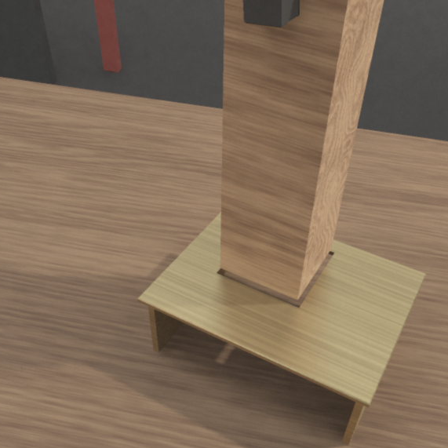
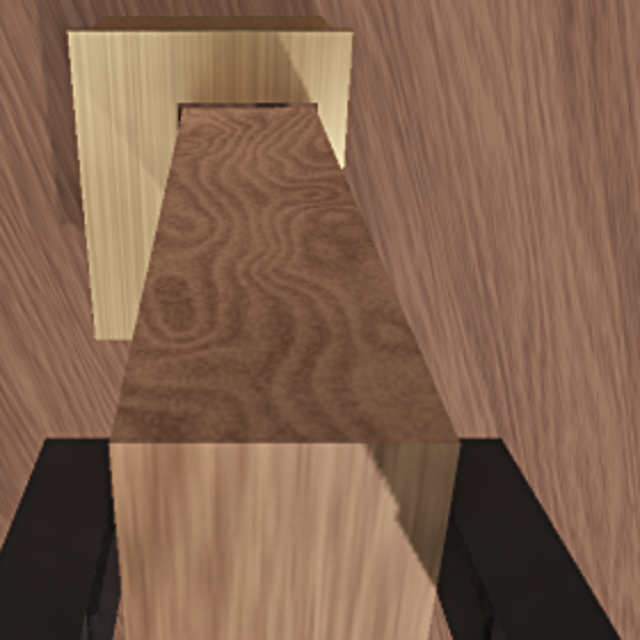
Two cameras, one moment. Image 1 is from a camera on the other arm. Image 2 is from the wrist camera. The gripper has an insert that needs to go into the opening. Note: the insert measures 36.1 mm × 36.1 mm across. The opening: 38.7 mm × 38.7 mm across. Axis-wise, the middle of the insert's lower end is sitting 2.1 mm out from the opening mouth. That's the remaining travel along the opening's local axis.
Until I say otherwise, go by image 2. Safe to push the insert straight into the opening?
Yes. It's lined up and straight, so slide it straight in.
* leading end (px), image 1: (277, 258)
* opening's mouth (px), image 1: (277, 262)
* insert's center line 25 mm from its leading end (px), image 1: (282, 212)
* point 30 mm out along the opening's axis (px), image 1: (283, 207)
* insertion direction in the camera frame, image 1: [-0.06, 0.70, 0.71]
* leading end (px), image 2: (248, 169)
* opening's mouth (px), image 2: (246, 168)
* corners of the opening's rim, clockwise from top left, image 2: (176, 102), (318, 102), (311, 228), (180, 228)
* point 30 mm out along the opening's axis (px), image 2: (249, 214)
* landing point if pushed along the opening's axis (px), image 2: (248, 166)
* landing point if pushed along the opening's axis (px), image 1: (276, 261)
